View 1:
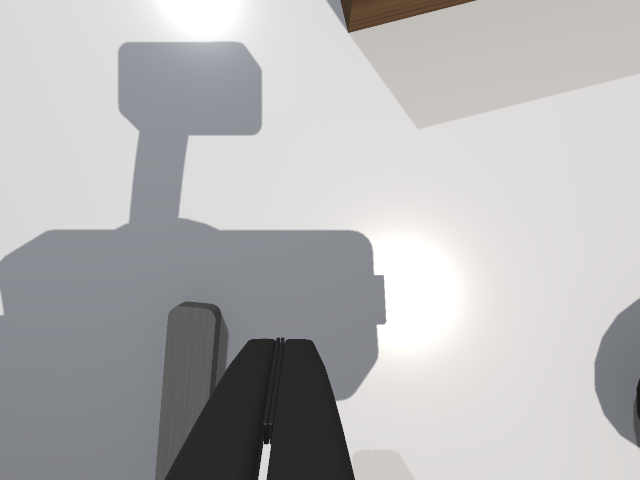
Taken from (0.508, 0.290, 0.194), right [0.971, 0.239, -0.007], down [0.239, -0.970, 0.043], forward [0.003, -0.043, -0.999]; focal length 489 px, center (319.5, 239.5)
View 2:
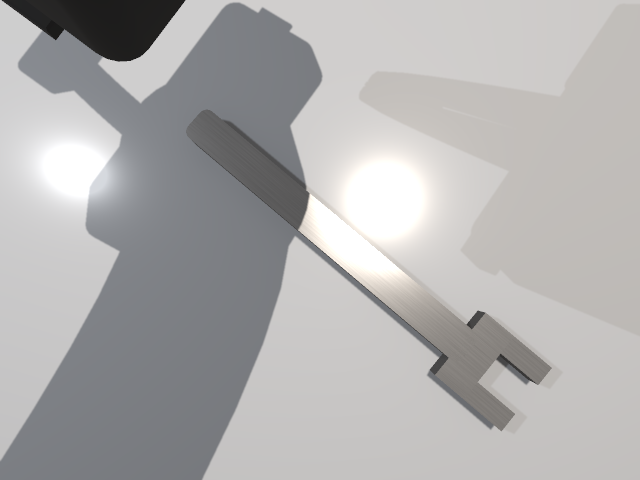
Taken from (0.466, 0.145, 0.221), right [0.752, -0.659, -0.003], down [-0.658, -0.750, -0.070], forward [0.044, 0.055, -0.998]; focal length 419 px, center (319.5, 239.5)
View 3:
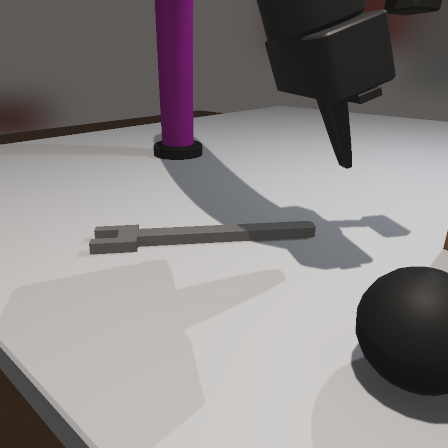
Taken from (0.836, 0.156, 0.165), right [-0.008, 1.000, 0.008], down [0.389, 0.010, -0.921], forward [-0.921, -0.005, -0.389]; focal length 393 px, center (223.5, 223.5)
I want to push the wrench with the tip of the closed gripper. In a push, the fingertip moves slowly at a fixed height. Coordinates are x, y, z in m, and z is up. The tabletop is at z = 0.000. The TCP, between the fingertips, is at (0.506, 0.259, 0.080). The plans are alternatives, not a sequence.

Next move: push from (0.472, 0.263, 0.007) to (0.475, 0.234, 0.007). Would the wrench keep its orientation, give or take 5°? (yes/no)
yes

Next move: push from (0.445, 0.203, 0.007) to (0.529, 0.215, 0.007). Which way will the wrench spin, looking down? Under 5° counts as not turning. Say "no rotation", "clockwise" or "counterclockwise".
clockwise
